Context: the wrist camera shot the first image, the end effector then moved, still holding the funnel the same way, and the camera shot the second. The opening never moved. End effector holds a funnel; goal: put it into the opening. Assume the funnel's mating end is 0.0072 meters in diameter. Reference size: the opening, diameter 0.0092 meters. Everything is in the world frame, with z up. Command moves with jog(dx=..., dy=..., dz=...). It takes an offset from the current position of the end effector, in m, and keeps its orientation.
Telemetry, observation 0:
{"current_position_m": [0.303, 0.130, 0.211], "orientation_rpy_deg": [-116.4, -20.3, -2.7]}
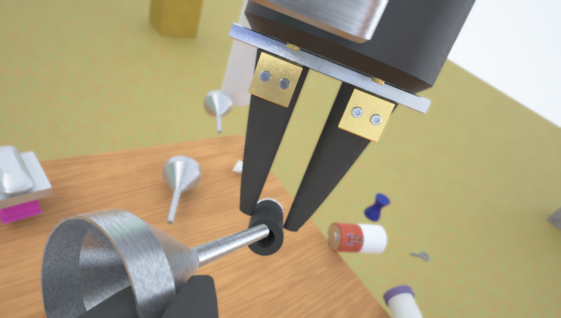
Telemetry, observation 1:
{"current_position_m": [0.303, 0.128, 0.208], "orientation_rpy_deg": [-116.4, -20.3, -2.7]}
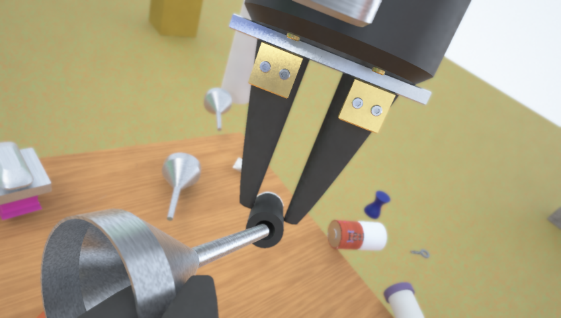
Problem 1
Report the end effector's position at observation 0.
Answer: [0.303, 0.130, 0.211]
